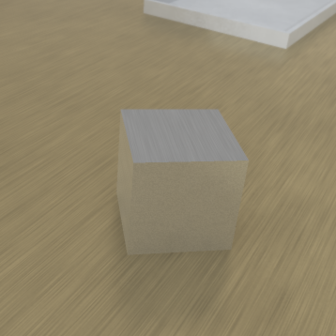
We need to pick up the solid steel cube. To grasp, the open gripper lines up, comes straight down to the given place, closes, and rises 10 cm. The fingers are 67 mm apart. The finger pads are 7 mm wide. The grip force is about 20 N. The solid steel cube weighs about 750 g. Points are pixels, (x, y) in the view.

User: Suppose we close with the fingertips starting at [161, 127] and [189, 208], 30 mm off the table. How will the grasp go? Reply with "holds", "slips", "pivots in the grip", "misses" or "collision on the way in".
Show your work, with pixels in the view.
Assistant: Way in: clear.
The fingers overlap it by 16 mm from their tips.
Width at the pads: 45 mm
Once gripped, the pads press on it head-on.
Weight: about 750 g
Center of mass: [174, 178], 1 mm horizontally from the middle of where it's gripped
The pads can hold that.
Answer: holds
